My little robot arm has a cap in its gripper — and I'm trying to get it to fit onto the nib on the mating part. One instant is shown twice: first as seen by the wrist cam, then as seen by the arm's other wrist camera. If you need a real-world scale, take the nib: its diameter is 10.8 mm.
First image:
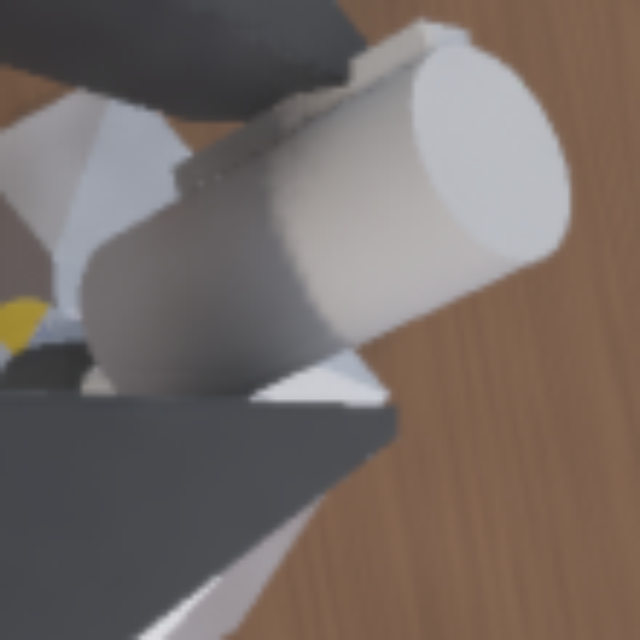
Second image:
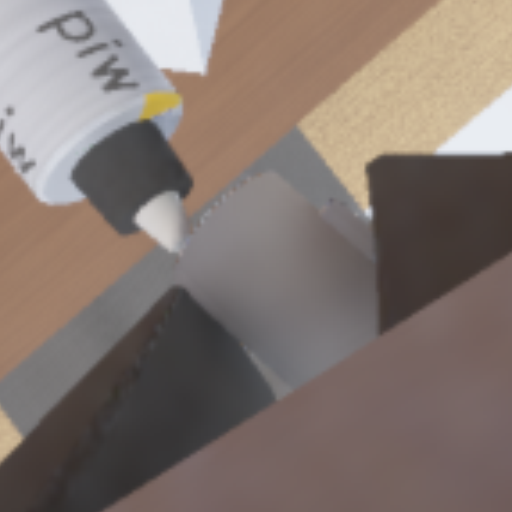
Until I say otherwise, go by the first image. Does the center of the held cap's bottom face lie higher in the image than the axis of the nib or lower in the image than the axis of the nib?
Higher
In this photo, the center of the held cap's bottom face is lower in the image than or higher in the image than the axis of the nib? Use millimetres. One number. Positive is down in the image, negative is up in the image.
-4.6
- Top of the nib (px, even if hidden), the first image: (151, 389)
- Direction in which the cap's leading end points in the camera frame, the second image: [-0.75, -0.64, 0.14]
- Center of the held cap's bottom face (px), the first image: (157, 328)
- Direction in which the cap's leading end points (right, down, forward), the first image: [-0.71, 0.33, 0.62]
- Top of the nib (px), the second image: (183, 243)
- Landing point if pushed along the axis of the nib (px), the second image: (216, 216)
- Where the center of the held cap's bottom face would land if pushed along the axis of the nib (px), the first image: (143, 331)
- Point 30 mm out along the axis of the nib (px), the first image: (448, 330)
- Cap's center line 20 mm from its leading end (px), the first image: (335, 234)
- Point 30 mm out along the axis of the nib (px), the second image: (355, 467)
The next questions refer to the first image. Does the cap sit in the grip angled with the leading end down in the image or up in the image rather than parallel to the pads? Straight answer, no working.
Down
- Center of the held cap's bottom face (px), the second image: (225, 227)
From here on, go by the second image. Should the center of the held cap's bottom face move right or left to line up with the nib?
Left
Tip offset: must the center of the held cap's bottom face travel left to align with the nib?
Yes
